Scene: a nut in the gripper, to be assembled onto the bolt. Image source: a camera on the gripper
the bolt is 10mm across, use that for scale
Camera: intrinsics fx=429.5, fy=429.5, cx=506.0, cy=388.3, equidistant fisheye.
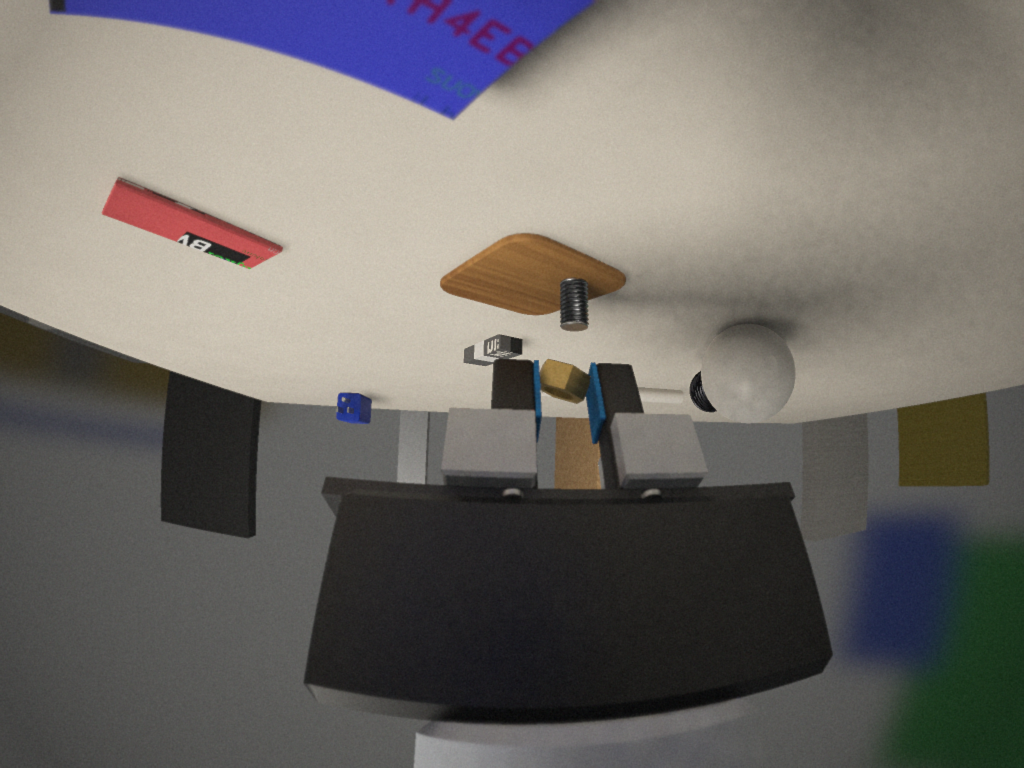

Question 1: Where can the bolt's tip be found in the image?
(574, 327)
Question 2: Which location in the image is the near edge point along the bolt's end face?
(574, 323)
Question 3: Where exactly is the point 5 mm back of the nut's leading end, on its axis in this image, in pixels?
(561, 383)
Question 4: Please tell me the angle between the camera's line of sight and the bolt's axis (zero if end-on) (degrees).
73°
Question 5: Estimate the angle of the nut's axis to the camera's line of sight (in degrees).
75°
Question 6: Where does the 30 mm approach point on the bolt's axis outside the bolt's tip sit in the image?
(574, 416)
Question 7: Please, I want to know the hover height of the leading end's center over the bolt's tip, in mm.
14.2 mm
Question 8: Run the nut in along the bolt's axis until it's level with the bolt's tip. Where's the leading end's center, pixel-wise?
(567, 329)
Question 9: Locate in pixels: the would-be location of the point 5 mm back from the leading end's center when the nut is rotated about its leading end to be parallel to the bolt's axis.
(566, 384)
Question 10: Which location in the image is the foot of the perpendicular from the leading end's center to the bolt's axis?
(574, 368)
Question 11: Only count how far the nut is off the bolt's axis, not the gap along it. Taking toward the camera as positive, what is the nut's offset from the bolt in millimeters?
-2.7 mm
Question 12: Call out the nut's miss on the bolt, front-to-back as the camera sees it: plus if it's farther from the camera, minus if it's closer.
+2.7 mm
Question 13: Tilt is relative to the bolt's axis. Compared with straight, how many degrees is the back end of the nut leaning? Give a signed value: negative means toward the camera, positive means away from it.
-5°
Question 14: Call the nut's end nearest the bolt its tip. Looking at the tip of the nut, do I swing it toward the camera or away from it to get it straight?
Toward
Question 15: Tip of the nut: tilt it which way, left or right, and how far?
19° to the left
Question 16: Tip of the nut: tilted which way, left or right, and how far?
19° to the right
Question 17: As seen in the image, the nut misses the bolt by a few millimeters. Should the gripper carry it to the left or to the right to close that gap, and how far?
To the right, 2.5 mm
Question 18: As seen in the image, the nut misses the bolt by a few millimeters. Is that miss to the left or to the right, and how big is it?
To the left, 2.5 mm
